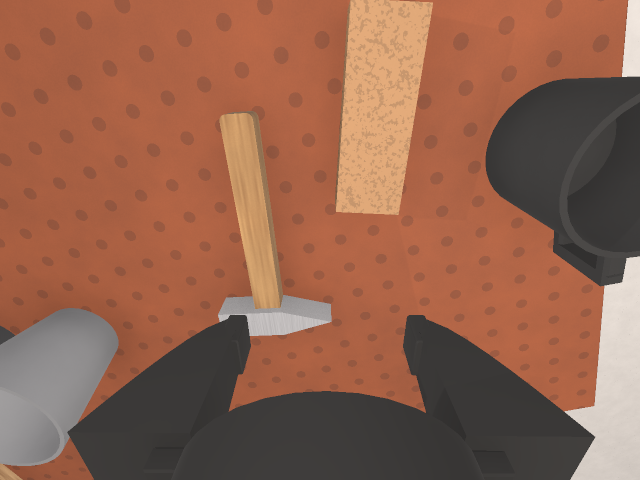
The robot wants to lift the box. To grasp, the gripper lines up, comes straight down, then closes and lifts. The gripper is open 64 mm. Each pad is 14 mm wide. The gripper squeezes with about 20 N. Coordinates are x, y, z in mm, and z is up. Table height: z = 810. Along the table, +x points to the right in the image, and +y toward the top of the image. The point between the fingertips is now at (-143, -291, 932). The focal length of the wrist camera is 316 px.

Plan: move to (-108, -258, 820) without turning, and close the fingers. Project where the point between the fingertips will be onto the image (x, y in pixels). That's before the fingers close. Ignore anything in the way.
(378, 179)

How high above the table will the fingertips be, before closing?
10 mm

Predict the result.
It's held firmly, and lifts cleanly.

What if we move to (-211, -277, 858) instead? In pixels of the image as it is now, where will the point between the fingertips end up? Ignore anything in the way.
(213, 226)

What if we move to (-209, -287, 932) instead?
(163, 320)
